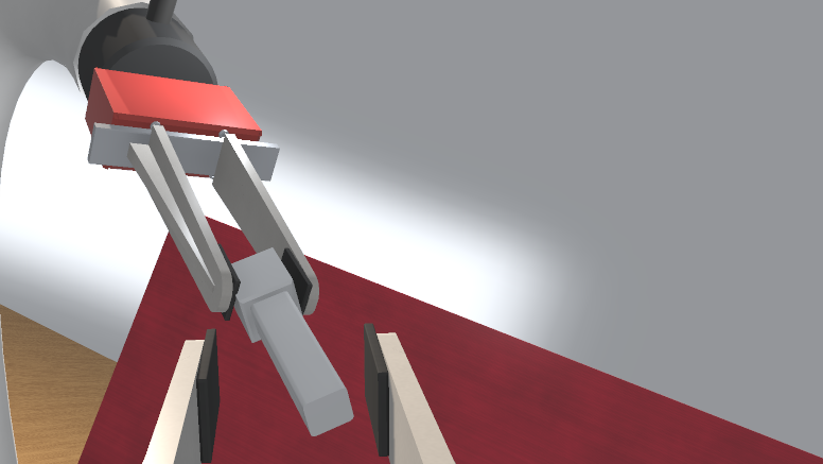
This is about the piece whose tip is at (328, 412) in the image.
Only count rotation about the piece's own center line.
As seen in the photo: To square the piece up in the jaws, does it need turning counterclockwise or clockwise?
clockwise
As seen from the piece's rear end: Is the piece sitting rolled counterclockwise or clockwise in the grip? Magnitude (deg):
clockwise, 29.1°
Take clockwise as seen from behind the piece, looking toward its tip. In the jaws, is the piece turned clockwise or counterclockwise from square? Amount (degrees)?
clockwise, 29.1°
